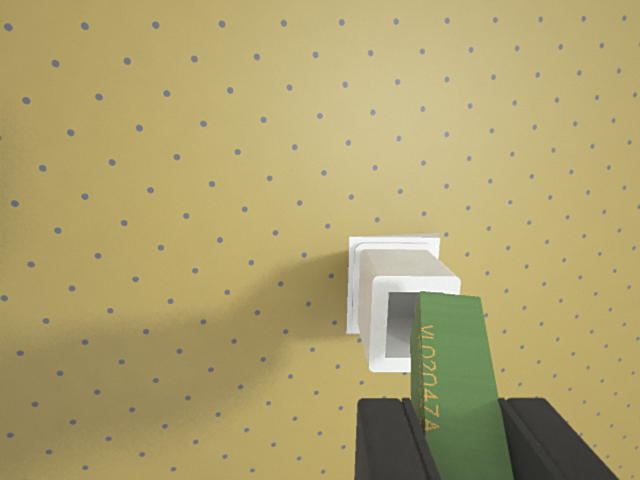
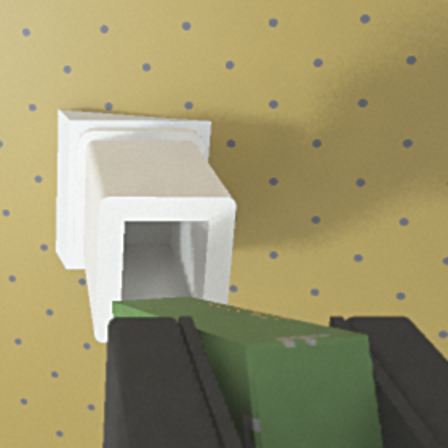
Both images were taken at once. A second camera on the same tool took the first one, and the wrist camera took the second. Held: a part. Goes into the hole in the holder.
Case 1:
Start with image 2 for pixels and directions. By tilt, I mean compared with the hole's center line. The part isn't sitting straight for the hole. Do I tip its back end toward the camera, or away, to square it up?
Away
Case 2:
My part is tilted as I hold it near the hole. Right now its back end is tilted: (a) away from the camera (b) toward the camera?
b
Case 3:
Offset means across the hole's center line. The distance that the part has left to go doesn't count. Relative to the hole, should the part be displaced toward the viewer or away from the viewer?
Toward the viewer
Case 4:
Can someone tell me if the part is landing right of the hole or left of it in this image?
It's landing left of it.
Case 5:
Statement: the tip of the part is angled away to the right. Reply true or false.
false
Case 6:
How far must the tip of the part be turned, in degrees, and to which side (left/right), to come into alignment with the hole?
18 degrees, right
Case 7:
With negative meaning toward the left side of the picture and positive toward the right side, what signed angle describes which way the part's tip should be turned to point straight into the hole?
+18°
